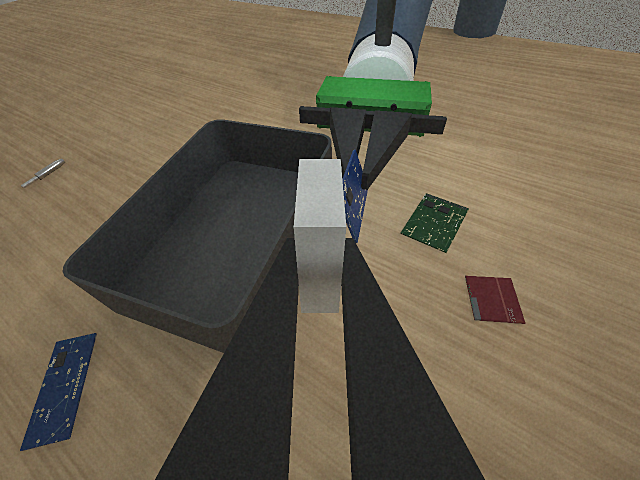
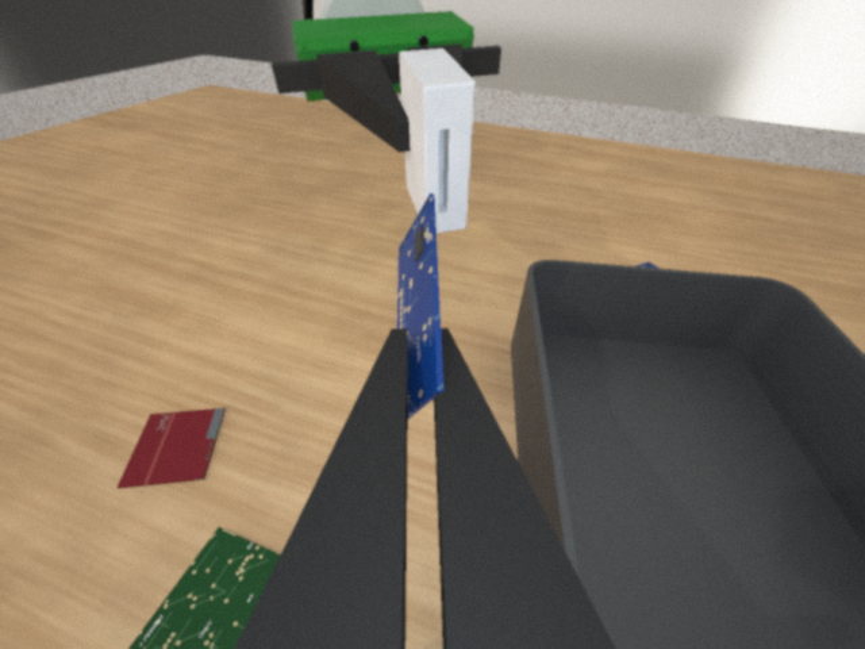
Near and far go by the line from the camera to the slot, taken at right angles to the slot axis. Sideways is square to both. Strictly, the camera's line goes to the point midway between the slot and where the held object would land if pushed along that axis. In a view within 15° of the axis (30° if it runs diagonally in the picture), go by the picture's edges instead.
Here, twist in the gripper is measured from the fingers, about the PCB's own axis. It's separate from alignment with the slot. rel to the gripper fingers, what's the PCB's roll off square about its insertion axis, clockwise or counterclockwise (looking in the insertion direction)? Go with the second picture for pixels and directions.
clockwise
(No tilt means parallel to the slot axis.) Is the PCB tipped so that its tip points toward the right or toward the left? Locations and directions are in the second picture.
Its tip points toward the right.
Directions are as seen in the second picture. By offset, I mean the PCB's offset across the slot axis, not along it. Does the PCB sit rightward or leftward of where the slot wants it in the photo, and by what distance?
Leftward, 15.5 mm
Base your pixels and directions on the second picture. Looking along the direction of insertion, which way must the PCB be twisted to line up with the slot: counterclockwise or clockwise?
counterclockwise
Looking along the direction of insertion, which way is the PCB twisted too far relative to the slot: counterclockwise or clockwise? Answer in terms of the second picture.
clockwise
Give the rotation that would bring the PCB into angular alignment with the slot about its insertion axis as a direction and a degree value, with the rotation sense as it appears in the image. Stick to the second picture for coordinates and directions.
anticlockwise 24 deg
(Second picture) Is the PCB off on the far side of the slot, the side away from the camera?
Yes
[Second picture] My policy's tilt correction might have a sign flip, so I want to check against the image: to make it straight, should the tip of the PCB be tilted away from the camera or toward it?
The tip should be tilted away from the camera.
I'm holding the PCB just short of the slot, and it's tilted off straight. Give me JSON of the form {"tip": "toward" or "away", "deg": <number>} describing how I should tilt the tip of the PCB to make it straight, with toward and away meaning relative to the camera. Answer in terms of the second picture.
{"tip": "away", "deg": 6}
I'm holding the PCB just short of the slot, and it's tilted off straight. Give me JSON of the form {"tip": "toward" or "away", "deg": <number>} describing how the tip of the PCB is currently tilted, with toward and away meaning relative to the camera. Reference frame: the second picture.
{"tip": "toward", "deg": 6}
